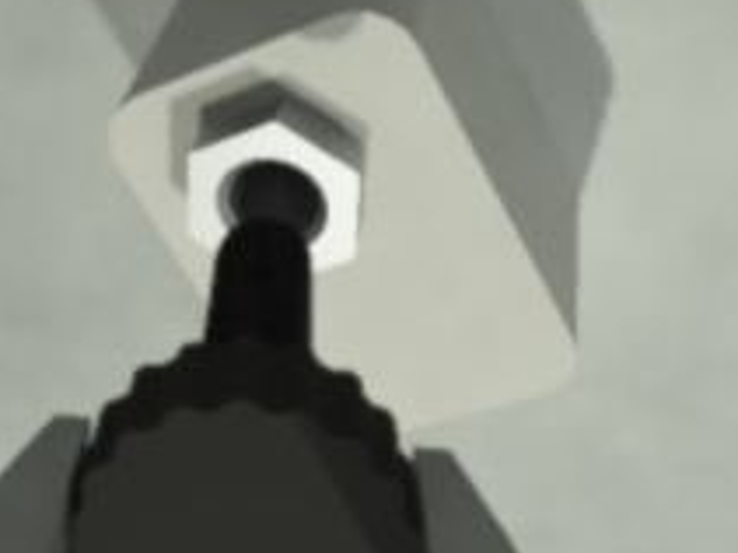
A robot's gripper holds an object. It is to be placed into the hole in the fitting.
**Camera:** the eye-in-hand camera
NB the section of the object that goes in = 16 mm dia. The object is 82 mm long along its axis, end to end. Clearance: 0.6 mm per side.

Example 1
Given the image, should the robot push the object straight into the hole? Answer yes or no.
No. Swing the object's tail end 5° to the left and 15° further from the camera, pivoting on its tip. Move the object 2 mm to the left and 13 mm further from the camera. Then push it straight in.
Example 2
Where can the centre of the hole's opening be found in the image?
(271, 206)
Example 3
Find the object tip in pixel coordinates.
(264, 260)
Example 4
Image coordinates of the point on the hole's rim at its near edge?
(284, 169)
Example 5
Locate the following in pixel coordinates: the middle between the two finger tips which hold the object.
(248, 467)
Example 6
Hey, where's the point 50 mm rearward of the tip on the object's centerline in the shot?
(252, 414)
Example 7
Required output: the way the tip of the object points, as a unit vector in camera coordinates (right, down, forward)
[0.09, -0.31, 0.95]
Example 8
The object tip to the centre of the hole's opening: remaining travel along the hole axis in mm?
33 mm
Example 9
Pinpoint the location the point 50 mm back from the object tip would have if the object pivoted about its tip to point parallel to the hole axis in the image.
(192, 479)
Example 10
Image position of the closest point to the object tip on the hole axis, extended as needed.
(234, 316)
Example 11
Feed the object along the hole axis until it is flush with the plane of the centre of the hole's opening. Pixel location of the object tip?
(299, 154)
